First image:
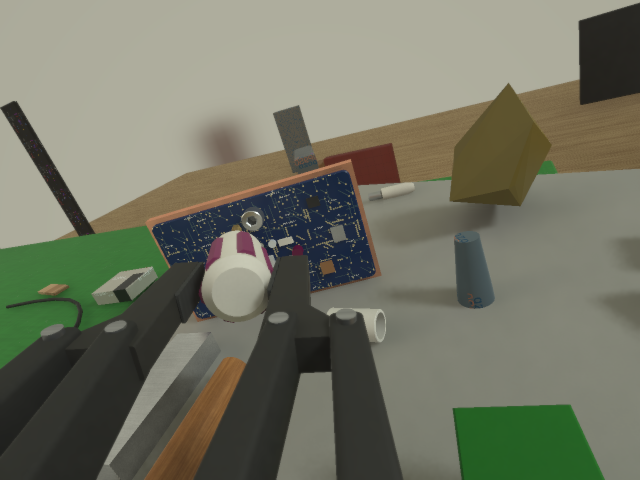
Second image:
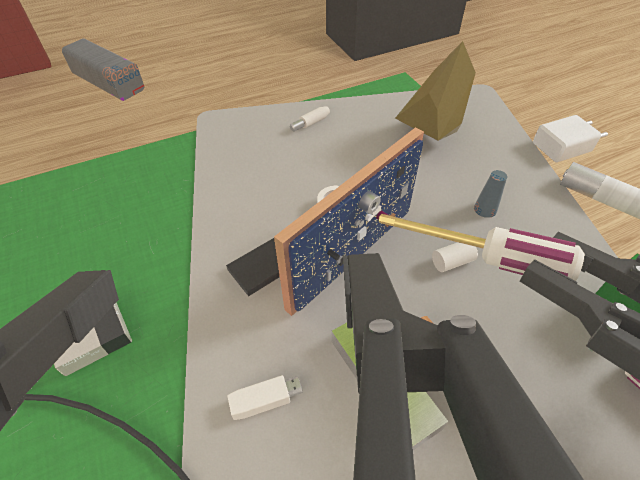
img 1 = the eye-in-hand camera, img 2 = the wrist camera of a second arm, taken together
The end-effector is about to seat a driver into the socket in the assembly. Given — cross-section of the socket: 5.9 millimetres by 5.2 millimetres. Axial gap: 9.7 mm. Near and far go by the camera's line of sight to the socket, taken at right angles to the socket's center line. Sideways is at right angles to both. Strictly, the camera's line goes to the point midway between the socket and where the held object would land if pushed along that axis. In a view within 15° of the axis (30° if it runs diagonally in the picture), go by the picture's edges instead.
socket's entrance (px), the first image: (251, 221)
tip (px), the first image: (236, 229)
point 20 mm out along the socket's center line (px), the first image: (245, 234)
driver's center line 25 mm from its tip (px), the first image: (236, 237)
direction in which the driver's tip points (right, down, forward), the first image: [-0.22, -0.20, 0.96]
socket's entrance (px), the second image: (374, 205)
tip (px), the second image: (380, 218)
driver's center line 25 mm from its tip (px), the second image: (419, 228)
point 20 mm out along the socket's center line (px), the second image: (400, 221)
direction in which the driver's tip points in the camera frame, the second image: [-0.88, -0.25, 0.40]
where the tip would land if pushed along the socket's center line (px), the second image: (367, 210)
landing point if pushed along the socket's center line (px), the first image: (239, 222)
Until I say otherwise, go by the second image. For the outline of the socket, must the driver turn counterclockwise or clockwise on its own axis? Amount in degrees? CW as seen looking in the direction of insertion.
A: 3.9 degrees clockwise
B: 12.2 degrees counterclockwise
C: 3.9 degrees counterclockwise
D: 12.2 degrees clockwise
B
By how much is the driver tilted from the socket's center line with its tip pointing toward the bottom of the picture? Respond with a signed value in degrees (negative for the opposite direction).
17.9
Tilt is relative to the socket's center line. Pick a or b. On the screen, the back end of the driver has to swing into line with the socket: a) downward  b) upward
a
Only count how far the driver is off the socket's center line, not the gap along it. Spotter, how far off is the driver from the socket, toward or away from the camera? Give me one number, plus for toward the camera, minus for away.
+5.3 mm
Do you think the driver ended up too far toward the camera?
Yes
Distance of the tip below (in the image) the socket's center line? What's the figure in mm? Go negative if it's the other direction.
4.8
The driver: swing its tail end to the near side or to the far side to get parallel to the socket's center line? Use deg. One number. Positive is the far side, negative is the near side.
-4.1
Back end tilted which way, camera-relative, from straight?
Away from the camera.
